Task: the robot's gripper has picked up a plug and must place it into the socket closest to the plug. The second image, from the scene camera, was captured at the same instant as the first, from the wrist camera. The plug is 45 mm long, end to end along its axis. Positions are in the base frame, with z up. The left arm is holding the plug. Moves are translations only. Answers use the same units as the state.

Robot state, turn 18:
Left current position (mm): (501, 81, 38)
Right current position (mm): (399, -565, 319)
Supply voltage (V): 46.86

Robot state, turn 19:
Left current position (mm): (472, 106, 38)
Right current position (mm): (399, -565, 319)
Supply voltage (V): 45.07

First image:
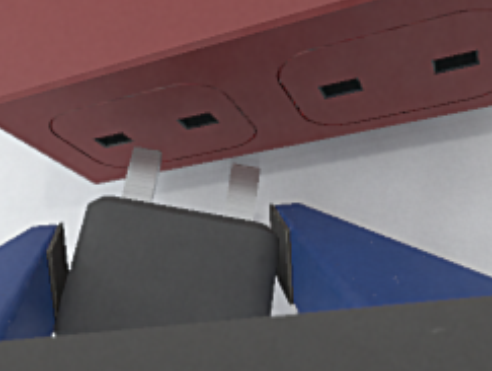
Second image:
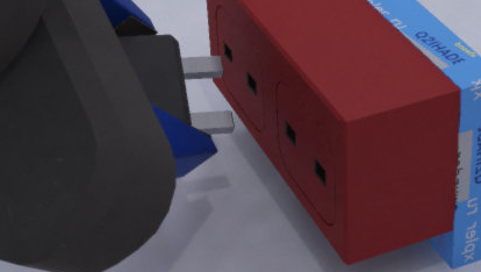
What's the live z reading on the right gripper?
319

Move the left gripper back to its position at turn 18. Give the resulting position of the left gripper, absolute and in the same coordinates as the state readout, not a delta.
(501, 81, 38)

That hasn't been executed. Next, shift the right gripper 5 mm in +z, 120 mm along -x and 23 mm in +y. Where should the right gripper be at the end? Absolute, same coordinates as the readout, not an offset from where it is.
(279, -542, 324)

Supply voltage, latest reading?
45.07 V
